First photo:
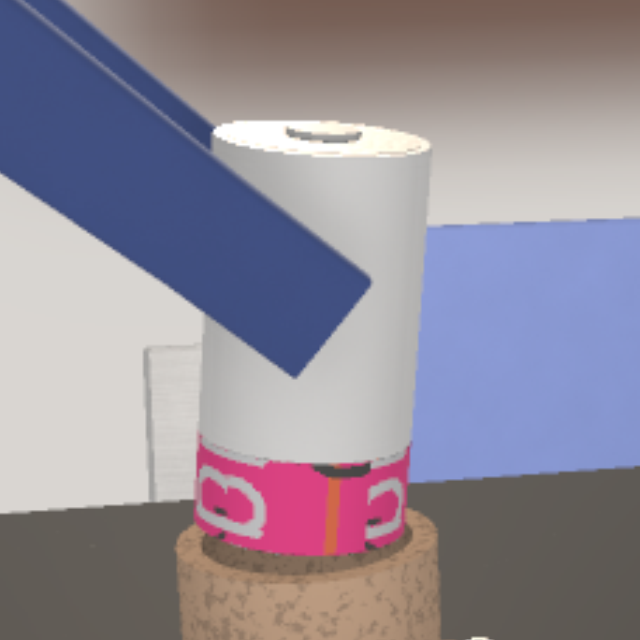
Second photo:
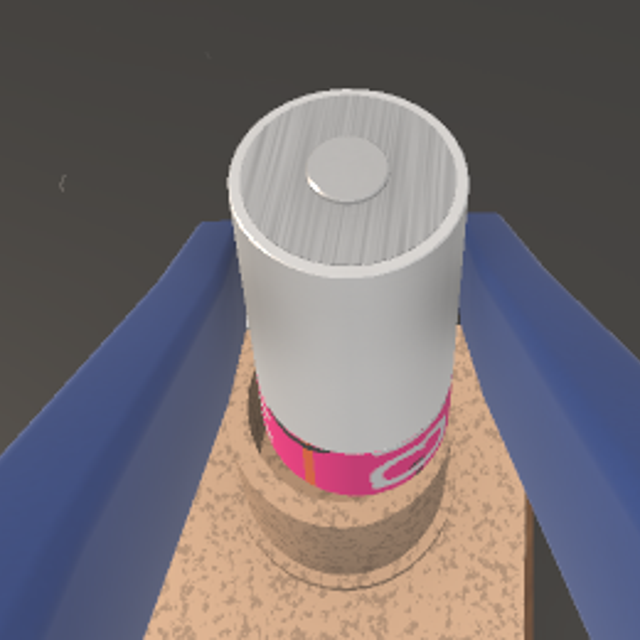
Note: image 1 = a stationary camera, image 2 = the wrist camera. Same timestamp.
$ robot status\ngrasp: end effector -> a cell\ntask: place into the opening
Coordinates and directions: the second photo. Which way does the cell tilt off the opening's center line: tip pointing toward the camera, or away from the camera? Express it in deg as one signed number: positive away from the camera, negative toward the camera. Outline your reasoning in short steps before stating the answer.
Tip at (355, 399)
50 mm back along its center line: (349, 222)
If it were straight, that would be at (350, 255)
The difference has a component of 34.3 px away from the camera
At about 6.32 px/mm, that's 34.3 / 6.32 = 5.4 mm
Its back end leans asin(5.4 / 50) = 6° that way, so its tip points toward the camera
Answer: -6
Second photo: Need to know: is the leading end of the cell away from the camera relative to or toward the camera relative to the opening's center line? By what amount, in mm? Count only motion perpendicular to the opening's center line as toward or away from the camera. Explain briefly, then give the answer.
The second photo: tip at (355, 399), opening at (340, 400)
The first photo: tip at (299, 522), opening at (306, 538)
Let g be the gap along the axis, d the offset away from the second photo's camera, and s the offset to the right in the second photo
s ≈ 2.8 mm
In the second photo it looks 0.0 mm out along the axis: 0.37 g + 0.93 d - 0.02 s = 0.0
In the first photo it looks 2.4 mm out along the axis: 0.94 g + 0.04 d - 0.33 s = 2.4
Solving: g = 3.6 mm, d = -1.4 mm
Answer: 1.4 mm toward
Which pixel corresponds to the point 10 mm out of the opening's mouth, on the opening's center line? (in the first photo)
(303, 477)
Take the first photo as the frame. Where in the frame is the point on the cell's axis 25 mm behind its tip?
(308, 368)
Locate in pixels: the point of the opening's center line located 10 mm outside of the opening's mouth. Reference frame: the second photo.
(338, 377)
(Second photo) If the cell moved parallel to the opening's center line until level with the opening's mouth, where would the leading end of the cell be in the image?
(355, 407)
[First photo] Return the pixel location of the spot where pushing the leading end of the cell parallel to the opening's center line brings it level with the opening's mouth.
(300, 544)
